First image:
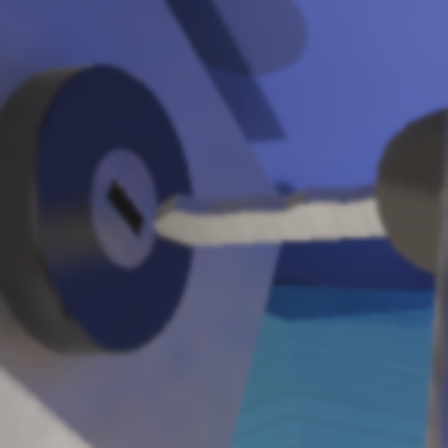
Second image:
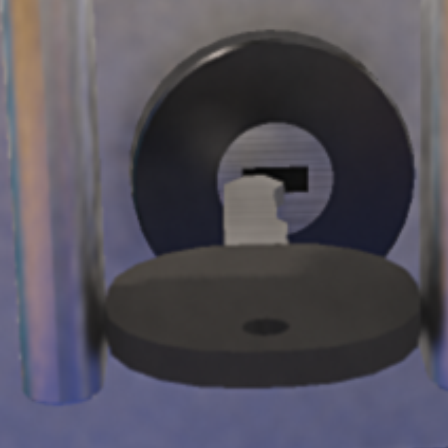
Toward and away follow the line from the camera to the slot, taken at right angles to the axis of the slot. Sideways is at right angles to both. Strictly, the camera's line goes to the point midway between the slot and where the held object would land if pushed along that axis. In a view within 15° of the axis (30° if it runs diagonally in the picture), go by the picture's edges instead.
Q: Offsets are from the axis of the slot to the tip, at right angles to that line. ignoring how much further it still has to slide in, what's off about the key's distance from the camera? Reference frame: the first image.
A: it's too far

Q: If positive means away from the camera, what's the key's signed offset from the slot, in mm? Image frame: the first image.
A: +2 mm

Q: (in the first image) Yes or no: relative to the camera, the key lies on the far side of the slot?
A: Yes

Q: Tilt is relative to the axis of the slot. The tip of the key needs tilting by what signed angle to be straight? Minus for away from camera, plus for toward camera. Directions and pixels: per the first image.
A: -6°

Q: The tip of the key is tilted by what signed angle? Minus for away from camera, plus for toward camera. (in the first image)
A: +6°

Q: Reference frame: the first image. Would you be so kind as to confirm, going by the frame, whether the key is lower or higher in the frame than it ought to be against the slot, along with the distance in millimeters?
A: Lower, 2 mm

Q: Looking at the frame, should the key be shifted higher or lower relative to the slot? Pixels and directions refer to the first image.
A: Higher
